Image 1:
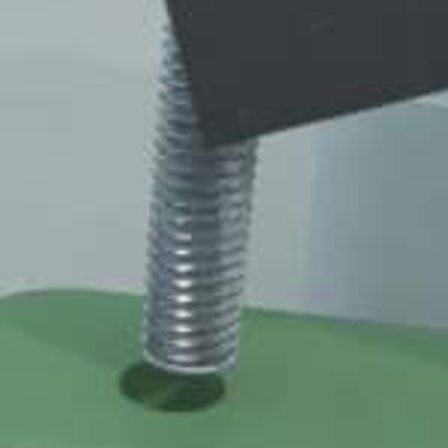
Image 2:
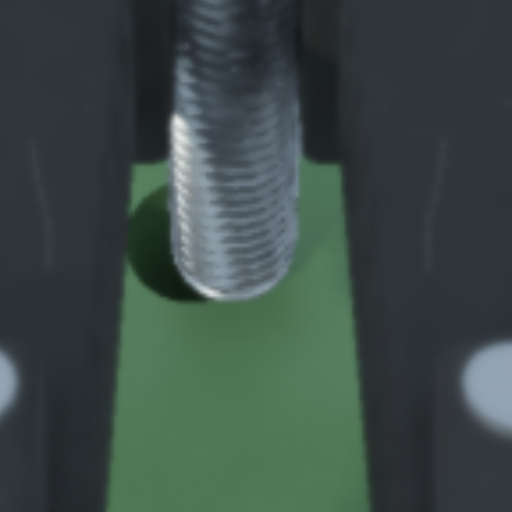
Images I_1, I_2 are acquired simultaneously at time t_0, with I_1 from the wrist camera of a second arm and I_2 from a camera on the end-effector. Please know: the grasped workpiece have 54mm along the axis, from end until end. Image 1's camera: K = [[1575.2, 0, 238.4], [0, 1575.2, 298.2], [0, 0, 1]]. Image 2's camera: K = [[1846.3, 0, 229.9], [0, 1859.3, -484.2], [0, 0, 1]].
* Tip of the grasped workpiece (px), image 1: (188, 353)
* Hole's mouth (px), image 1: (171, 385)
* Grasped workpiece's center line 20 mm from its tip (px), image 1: (204, 166)
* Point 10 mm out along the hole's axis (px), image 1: (179, 294)
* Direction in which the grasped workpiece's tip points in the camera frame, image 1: [-0.09, 0.90, 0.43]
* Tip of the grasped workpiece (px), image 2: (233, 245)
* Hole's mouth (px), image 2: (192, 239)
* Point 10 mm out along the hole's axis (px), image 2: (190, 166)
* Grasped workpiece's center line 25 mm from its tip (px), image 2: (233, 48)
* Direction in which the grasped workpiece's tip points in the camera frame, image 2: [0.00, 0.79, 0.61]
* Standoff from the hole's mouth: 0.002 m
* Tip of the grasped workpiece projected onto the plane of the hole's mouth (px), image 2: (233, 258)
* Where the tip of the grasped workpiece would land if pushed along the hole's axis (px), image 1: (187, 370)
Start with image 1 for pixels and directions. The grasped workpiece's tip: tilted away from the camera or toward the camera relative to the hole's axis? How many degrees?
0 degrees
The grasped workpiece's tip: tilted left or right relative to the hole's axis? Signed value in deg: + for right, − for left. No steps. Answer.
0
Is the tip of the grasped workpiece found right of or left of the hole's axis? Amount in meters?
Right, 0.001 m
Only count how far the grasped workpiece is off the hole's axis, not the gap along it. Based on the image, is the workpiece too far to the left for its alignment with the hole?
No
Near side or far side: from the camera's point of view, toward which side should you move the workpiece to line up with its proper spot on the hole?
Near side
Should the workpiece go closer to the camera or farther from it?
Closer
